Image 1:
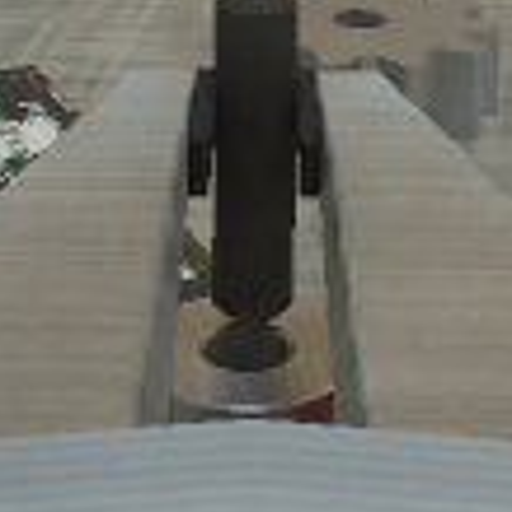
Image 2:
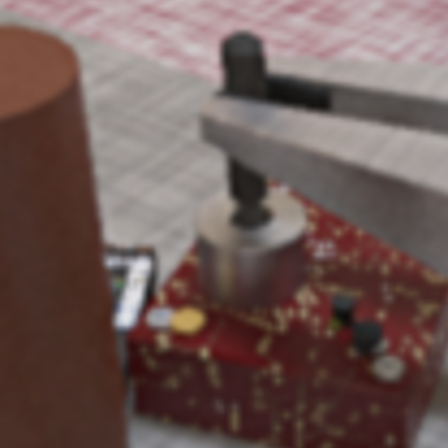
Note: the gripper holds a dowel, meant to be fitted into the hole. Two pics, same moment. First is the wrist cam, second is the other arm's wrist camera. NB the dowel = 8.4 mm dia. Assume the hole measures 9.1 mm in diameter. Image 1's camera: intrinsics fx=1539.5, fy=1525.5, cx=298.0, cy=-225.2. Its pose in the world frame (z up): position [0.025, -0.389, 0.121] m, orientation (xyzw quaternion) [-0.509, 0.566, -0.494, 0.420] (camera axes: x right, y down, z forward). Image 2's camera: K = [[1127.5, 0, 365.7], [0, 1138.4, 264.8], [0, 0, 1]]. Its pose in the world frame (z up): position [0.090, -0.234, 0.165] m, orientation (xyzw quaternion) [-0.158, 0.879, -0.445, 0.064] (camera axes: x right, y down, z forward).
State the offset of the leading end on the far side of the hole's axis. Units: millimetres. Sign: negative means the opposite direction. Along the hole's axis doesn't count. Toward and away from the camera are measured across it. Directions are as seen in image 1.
0.5
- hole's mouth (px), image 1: (246, 345)
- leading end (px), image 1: (252, 311)
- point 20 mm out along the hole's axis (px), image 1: (251, 163)
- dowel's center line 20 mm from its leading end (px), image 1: (255, 128)
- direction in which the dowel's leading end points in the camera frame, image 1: [-0.02, 0.99, 0.16]
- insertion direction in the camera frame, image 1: [-0.03, 0.99, 0.16]
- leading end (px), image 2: (249, 199)
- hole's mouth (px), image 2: (250, 215)
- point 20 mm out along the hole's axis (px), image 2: (247, 128)
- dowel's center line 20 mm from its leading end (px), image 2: (245, 110)
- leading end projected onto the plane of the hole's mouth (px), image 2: (249, 213)
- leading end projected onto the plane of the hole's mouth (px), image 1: (251, 343)
